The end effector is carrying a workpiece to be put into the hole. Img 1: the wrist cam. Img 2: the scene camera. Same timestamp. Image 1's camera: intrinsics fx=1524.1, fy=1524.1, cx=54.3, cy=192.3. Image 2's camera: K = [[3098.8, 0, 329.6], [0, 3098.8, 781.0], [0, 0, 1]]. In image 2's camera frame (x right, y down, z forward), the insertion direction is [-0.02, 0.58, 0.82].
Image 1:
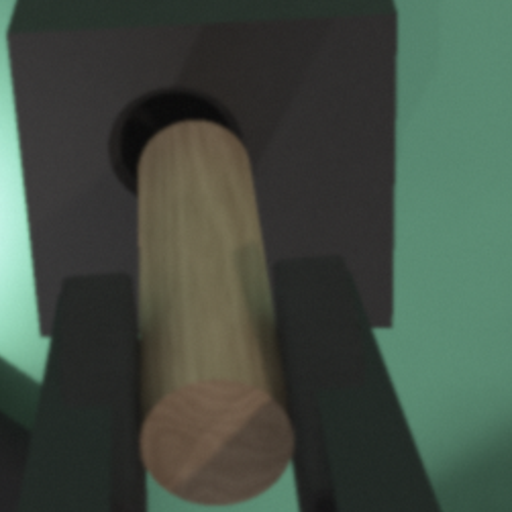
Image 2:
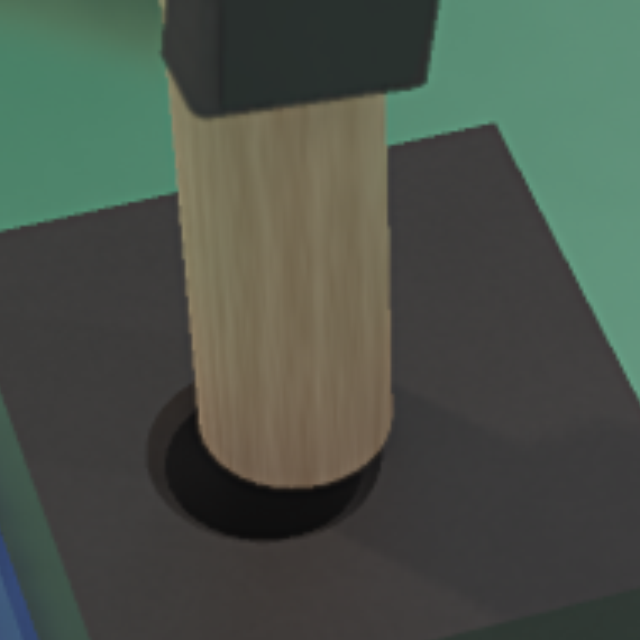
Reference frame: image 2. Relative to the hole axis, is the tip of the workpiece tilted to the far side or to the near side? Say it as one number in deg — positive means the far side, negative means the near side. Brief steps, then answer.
If it were straight, the workpiece would be seen about 42° from end-on
It's seen about 44° from end-on
Its tail end leans 44 - 42 = 2° to the far side, so its tip points to the near side
=> -2
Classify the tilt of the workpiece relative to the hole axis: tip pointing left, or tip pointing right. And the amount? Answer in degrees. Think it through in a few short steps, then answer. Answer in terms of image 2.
Tip at (295, 415)
20 mm back along its center line: (283, 202)
If it were straight, that would be at (298, 208)
The difference has a component of 14.8 px left
At about 15.41 px/mm, that's 14.8 / 15.41 = 1.0 mm
Its tail end leans asin(1.0 / 20) = 3° that way, so its tip points right
=> Right, 3°
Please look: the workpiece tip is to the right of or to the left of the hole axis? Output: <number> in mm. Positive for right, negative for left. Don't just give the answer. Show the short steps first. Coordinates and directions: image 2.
Tip at (295, 415), hole at (264, 452)
Gap along the axis ≈ 0.5 mm
Pushed straight in, it lands at (295, 420)
Its miss has a component of 31.3 px right
Scale that way ≈ 14.29 px/mm
Offset = 31.3 / 14.29 = 2.2 mm
=> +2.2
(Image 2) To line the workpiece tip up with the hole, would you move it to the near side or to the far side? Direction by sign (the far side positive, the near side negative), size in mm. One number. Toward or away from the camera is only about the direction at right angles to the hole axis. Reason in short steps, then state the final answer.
Image 2: tip at (295, 415), hole at (264, 452)
Image 1: tip at (194, 171), hole at (175, 148)
Let g be the gap along the axis, d the offset away from image 2's camera, and s the offset to the right in image 2
s ≈ 2.2 mm
In image 2 it looks 2.5 mm out along the axis: 0.66 g + 0.75 d - 0.01 s = 2.5
In image 1 it looks 2.3 mm across the axis (right is positive): 0.97 d - 0.23 s = 2.3
Solving: g = 0.5 mm, d = 2.9 mm
=> -2.9
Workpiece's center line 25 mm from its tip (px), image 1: (202, 270)
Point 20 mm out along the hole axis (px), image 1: (172, 229)
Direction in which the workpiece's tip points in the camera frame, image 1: [0.05, -0.43, 0.90]
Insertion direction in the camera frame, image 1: [0.08, -0.47, 0.88]
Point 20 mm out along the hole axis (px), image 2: (264, 246)
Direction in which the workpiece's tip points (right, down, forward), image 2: [0.03, 0.60, 0.80]
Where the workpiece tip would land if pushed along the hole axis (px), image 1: (194, 169)
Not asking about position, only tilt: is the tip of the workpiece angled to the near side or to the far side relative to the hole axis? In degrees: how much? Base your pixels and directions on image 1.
Far side, 2°
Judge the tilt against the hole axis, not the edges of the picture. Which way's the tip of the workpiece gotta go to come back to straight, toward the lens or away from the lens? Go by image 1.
Toward
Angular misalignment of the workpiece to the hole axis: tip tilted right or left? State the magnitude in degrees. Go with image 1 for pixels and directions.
Left, 2°
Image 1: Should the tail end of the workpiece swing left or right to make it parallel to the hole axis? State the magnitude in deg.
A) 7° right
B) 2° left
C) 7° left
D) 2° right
B
